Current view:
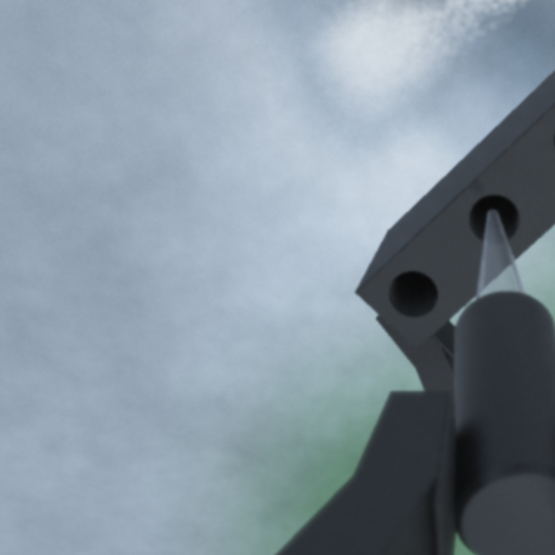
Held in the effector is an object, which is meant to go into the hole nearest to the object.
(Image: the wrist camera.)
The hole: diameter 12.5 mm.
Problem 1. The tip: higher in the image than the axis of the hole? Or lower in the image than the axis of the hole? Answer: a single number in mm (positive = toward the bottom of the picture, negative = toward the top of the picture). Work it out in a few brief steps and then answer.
Tip at [492, 214], hole at [494, 219]
Gap along the axis ≈ 7.4 mm
Pushed straight in, it lands at [493, 206]
Its miss has a component of 12.5 px toward the top of the picture
Scale that way ≈ 4.01 px/mm
Offset = 12.5 / 4.01 = 3.1 mm
Final answer: -3.1
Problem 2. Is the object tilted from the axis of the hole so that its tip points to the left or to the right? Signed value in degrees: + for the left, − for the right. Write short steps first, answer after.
Tip at [492, 214]
50 mm back along its center line: [504, 324]
If it were straight, that would be at [487, 283]
The difference has a component of 16.2 px to the right
At about 5.59 px/mm, that's 16.2 / 5.59 = 2.9 mm
Its rear end leans asin(2.9 / 50) = 3° that way, so its tip points to the left
Final answer: 3
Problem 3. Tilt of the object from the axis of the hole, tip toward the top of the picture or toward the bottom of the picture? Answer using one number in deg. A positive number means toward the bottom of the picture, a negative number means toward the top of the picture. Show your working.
Tip at [492, 214]
50 mm back along its center line: [504, 324]
If it were straight, that would be at [487, 283]
The difference has a component of 42.0 px toward the bottom of the picture
At about 5.24 px/mm, that's 42.0 / 5.24 = 8.0 mm
Its rear end leans asin(8.0 / 50) = 9° that way, so its tip points toward the top of the picture
Final answer: -9
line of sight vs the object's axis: 23°
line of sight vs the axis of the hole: 14°
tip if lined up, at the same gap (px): [493, 227]
